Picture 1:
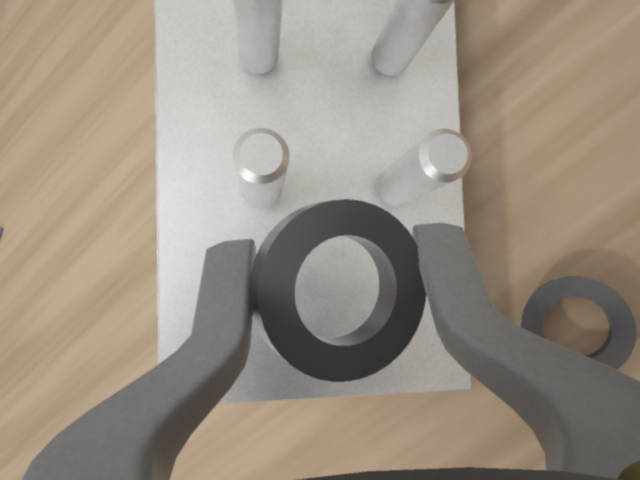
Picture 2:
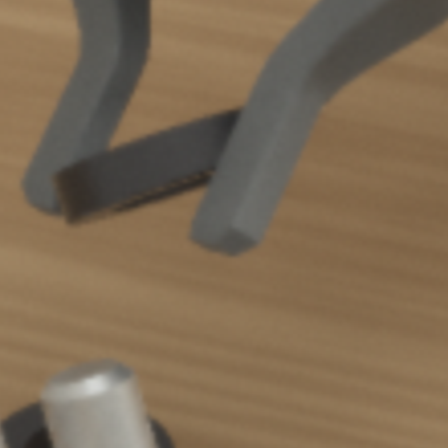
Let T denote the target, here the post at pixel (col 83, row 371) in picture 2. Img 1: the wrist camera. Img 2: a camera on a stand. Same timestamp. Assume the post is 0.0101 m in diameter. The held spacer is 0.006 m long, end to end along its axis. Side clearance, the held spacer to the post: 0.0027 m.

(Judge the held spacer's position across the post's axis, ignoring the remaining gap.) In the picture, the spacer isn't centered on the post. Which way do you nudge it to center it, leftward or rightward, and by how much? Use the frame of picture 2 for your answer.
Leftward, 15 mm

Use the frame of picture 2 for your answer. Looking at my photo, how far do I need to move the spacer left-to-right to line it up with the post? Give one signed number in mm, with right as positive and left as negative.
-15 mm

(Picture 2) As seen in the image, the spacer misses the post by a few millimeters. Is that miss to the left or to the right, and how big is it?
To the right, 15 mm

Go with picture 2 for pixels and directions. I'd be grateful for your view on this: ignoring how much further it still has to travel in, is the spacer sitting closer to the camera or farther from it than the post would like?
farther

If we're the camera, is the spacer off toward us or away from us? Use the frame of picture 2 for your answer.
away from us

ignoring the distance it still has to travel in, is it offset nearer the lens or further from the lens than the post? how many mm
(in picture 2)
further from the lens, 20 mm

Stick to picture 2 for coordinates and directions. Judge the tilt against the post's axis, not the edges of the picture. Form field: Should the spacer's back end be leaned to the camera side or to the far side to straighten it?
The back end should be leaned 14° to the camera side.

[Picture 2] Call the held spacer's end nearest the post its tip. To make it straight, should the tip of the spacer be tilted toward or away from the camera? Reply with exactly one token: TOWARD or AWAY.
AWAY

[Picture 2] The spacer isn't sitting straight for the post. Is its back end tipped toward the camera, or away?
Away

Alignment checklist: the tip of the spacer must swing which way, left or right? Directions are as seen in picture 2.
left
